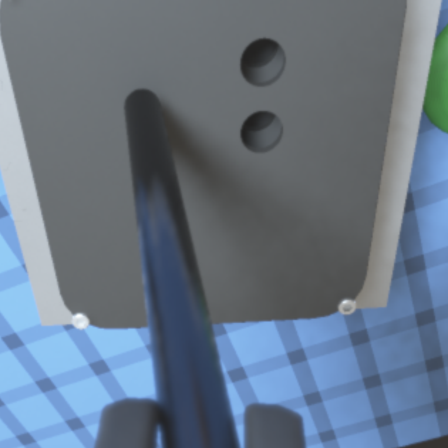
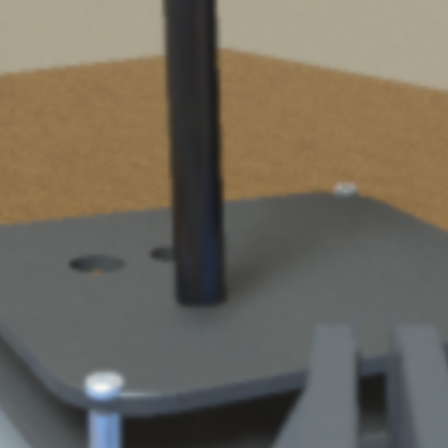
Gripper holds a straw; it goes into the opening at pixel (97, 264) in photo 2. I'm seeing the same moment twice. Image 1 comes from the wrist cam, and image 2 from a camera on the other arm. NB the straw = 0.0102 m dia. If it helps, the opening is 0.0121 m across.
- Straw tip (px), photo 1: [142, 107]
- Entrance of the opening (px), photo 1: [262, 63]
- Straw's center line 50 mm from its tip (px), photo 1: [156, 187]
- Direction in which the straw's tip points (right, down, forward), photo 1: [-0.10, -0.66, 0.74]
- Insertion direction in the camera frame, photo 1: [0.00, -0.67, 0.74]
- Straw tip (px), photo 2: [201, 300]
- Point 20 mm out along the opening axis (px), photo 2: [95, 172]
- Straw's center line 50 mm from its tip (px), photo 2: [191, 40]
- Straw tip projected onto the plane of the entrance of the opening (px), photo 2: [200, 307]
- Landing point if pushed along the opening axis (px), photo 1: [142, 105]

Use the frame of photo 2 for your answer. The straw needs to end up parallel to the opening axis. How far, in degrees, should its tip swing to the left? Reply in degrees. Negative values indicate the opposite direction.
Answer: 2

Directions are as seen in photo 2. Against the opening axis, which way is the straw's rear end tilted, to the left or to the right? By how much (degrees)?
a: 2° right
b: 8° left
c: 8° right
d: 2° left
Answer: d

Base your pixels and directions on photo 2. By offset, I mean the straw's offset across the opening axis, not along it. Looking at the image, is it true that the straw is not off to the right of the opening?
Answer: No

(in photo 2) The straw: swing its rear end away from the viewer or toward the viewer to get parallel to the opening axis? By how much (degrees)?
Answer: Toward, 5°

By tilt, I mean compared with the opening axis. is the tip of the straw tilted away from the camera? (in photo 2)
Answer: no

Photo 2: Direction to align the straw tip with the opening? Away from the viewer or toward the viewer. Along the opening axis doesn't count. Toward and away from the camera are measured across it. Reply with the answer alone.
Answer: Away

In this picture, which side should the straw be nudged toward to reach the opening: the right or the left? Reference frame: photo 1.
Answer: It should be nudged toward the right.

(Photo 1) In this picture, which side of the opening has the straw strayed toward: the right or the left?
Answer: It has strayed toward the left.
